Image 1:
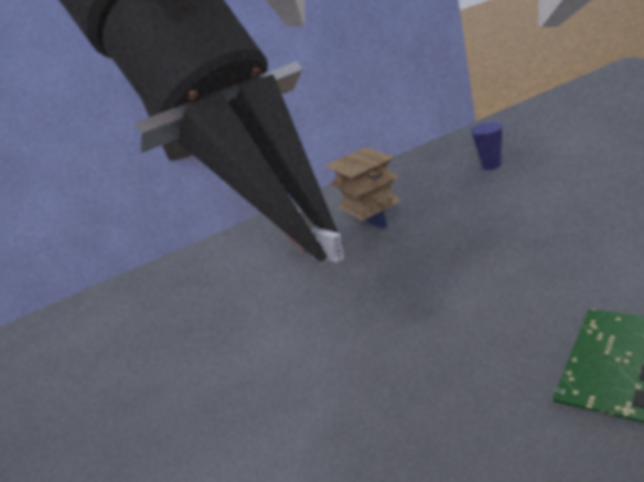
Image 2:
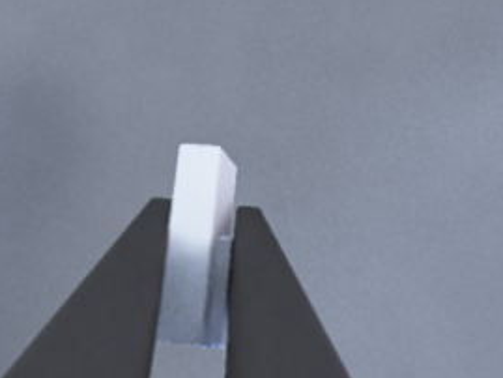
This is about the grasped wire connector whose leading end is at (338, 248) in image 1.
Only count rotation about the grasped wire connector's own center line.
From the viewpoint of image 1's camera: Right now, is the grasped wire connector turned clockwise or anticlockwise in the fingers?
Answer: clockwise
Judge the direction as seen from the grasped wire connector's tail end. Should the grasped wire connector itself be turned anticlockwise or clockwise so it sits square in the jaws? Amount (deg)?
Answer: 11 degrees clockwise
